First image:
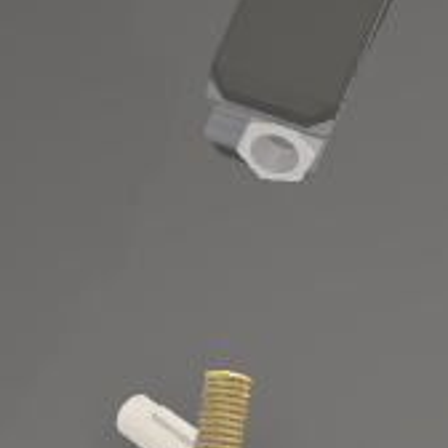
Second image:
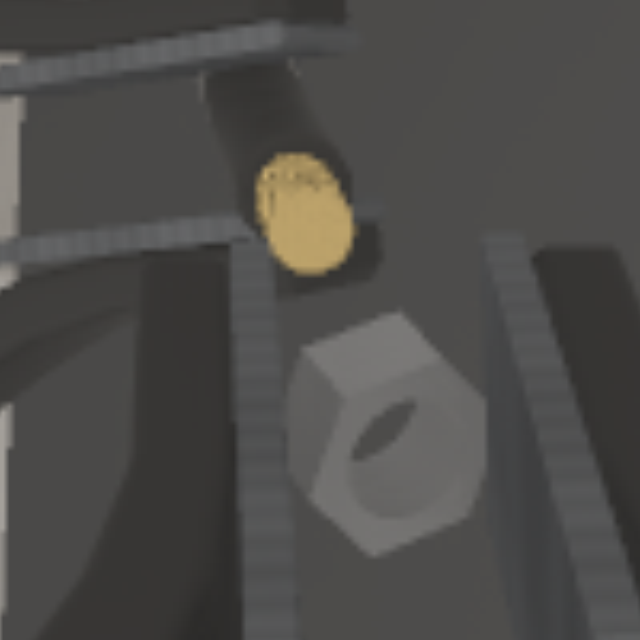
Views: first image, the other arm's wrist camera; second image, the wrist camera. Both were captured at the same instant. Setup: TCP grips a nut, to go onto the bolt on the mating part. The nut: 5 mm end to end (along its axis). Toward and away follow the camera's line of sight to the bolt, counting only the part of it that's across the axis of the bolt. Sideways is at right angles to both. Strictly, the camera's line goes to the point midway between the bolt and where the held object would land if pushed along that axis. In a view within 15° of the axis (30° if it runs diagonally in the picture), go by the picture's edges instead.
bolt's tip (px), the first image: (228, 376)

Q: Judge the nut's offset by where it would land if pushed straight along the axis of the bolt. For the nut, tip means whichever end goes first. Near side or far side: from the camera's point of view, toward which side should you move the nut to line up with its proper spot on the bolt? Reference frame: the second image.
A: Near side

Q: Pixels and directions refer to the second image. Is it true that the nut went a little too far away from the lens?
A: Yes
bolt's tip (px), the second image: (311, 231)
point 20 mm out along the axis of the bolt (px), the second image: (350, 322)
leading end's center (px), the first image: (274, 154)

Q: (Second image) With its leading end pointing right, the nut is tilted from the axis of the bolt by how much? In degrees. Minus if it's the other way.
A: -13

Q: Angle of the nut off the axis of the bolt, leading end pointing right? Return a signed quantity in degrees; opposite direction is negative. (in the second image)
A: -13
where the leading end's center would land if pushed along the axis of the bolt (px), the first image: (237, 376)
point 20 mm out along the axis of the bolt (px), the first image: (253, 228)
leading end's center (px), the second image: (360, 404)
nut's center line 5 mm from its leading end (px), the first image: (286, 130)
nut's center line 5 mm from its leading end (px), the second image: (406, 457)
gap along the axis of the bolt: 30.5 mm

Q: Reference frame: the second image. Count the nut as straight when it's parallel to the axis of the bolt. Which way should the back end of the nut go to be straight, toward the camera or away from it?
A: Toward the camera, by 20°.

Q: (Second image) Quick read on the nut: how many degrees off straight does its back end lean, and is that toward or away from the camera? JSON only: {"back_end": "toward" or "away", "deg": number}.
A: {"back_end": "away", "deg": 20}
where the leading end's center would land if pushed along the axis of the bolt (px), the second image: (299, 247)
